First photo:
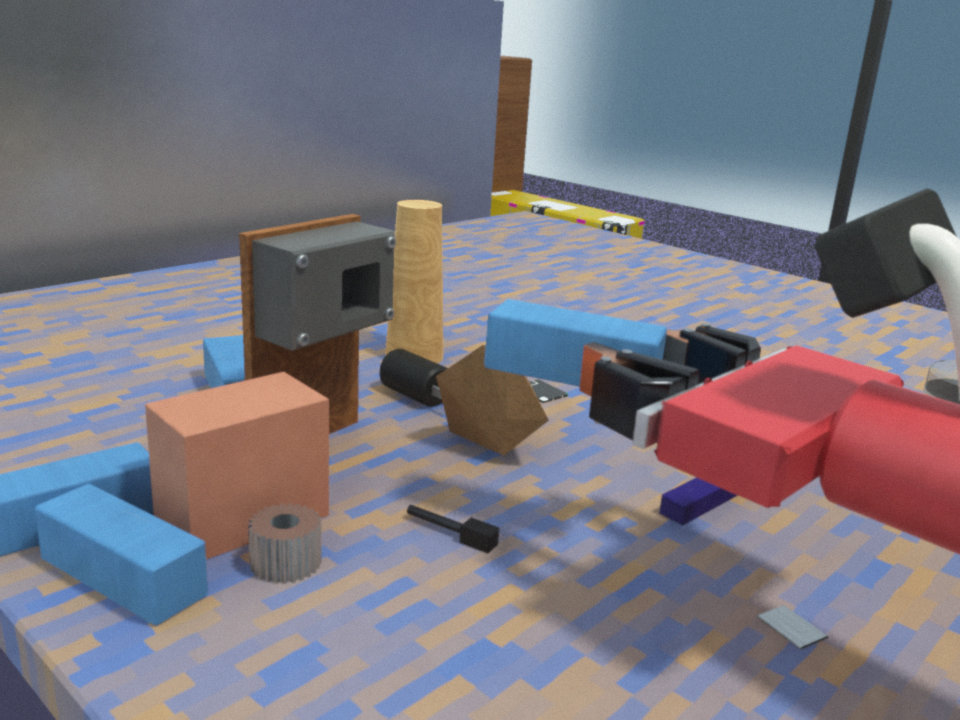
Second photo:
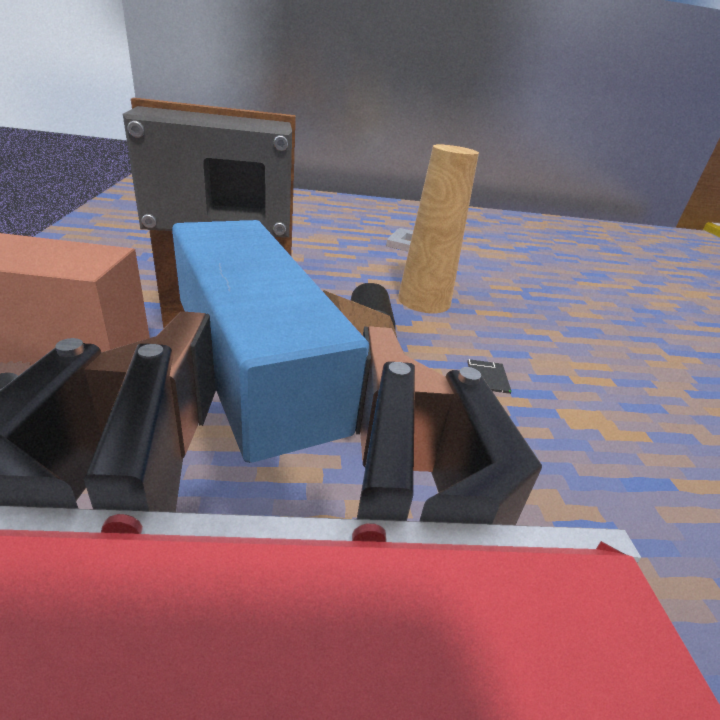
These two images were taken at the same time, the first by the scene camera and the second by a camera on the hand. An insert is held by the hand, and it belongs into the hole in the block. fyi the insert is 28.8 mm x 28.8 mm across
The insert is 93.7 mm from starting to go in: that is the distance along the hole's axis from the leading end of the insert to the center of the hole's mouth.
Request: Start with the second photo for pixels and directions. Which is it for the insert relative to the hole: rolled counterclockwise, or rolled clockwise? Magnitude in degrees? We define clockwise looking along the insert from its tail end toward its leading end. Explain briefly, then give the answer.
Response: Across its leading end, its midline runs from (179, 264) to (257, 258)
Matched to the hole, that would run from (179, 264) to (257, 258)
So it's rolled about 0°
So: 0 degrees

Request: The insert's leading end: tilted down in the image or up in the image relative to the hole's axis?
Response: Up

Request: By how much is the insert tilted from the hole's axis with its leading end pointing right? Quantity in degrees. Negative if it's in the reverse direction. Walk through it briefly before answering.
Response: Leading end at (220, 261)
50 mm back along its center line: (264, 334)
If it were straight, that would be at (203, 336)
The difference has a component of 58.6 px right
At about 3.88 px/mm, that's 58.6 / 3.88 = 15.1 mm
Its tail end leans asin(15.1 / 50) = 18° that way, so its leading end points left
So: -18
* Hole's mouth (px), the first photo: (361, 291)
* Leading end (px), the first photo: (495, 332)
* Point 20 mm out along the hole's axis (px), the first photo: (387, 299)
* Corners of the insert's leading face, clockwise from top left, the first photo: (488, 314), (505, 300), (501, 349), (484, 365)
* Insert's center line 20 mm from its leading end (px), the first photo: (533, 339)
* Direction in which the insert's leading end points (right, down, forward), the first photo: [-0.94, -0.19, 0.30]
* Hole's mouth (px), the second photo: (235, 191)
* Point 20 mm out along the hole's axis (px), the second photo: (233, 202)
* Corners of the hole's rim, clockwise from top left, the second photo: (202, 157), (265, 162), (265, 221), (207, 218)
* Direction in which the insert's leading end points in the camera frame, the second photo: [-0.46, -0.55, 0.70]
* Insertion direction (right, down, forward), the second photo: [-0.17, -0.56, 0.81]
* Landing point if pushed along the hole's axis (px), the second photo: (235, 190)
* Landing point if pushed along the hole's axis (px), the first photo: (361, 291)
